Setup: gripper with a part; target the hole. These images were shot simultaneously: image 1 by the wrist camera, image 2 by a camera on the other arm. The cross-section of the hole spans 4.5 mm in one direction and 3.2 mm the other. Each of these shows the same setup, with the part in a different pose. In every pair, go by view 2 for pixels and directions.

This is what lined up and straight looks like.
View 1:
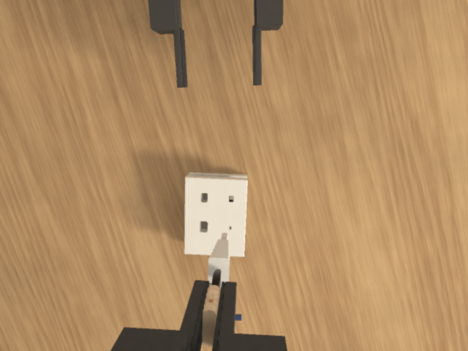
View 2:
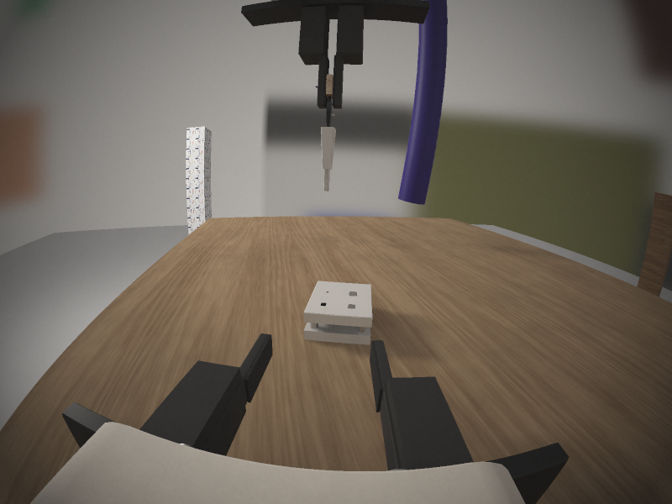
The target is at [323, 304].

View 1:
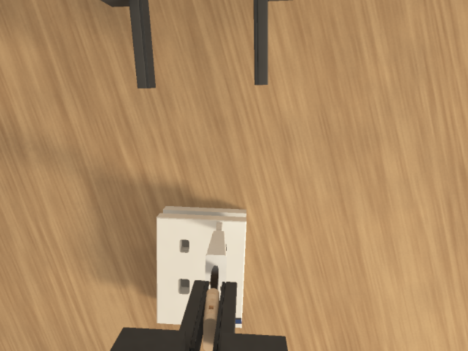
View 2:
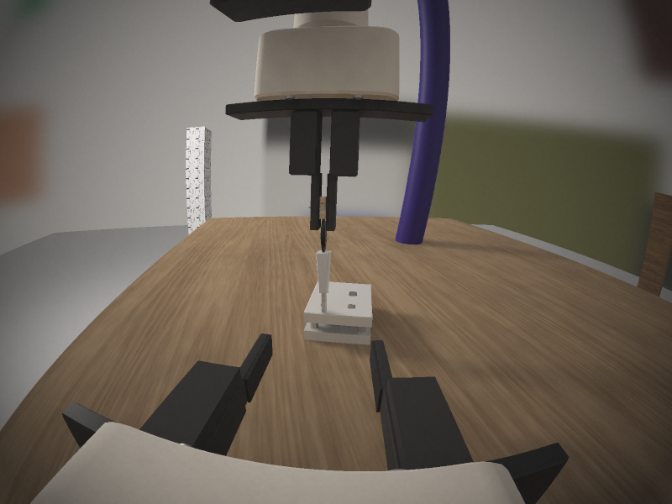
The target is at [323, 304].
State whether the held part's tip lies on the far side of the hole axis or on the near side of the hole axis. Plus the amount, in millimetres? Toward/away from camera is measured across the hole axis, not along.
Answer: 10.6 mm to the near side

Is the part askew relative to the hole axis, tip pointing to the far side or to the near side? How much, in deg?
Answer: 6° to the near side

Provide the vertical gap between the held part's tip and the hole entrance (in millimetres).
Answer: 0.4

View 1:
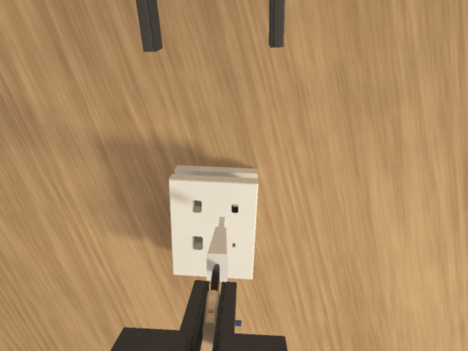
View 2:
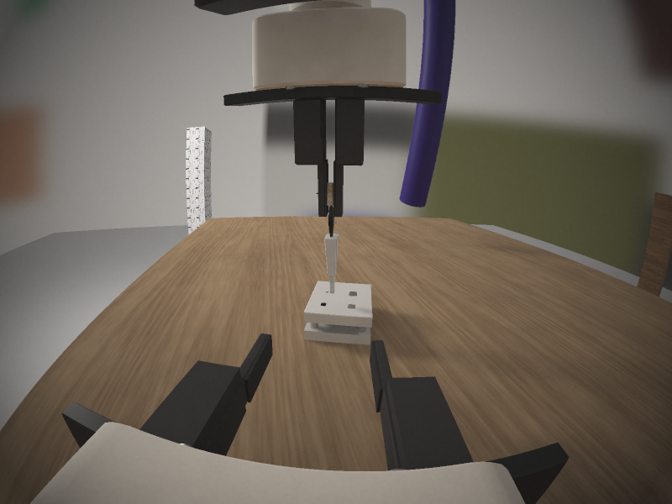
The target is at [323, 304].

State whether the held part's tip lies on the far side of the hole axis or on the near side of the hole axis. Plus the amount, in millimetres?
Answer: 1.6 mm to the far side

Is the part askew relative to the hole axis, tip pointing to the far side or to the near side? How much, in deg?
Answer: 2° to the far side

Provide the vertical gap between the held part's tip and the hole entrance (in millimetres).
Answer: 7.8

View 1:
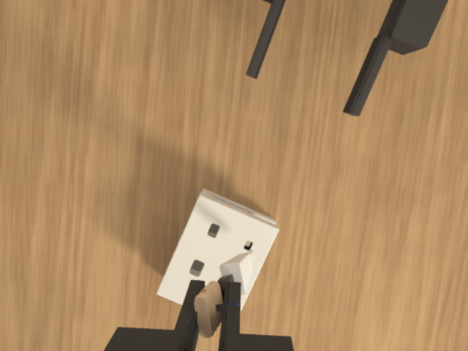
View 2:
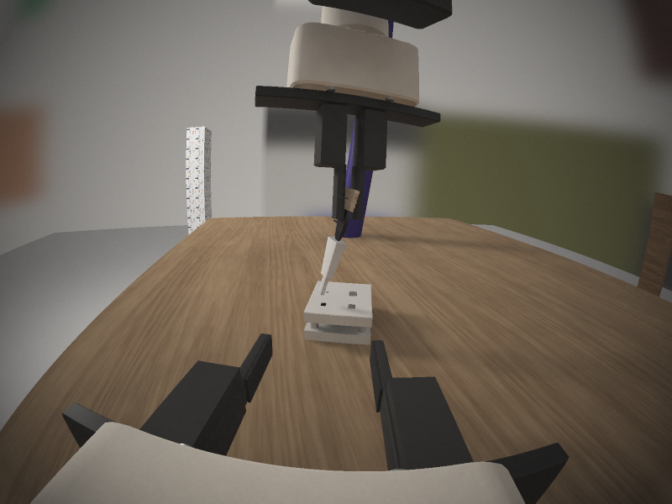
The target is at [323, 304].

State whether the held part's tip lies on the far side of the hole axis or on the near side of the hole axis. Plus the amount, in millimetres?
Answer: 1.4 mm to the far side

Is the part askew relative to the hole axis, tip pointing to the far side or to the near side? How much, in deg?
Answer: 1° to the far side

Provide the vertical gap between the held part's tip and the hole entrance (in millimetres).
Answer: 6.7

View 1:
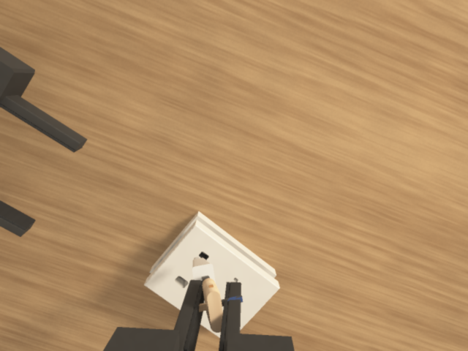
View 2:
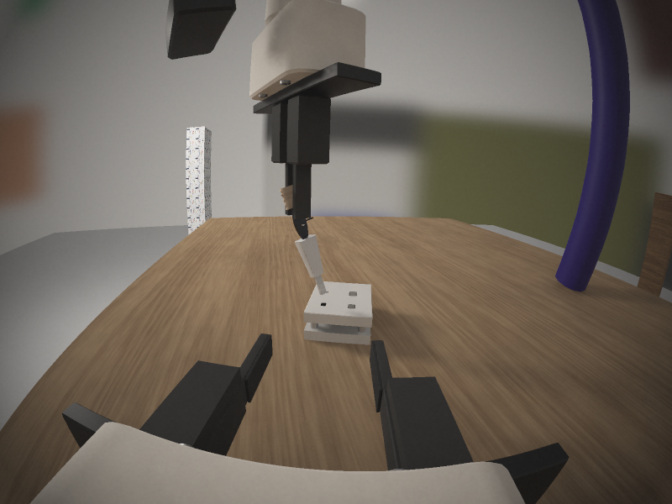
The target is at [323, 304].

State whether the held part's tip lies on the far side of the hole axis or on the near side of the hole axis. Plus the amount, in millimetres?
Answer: 2.9 mm to the near side

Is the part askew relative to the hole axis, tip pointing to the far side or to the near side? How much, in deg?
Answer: 0°

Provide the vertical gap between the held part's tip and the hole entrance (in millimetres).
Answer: 8.8
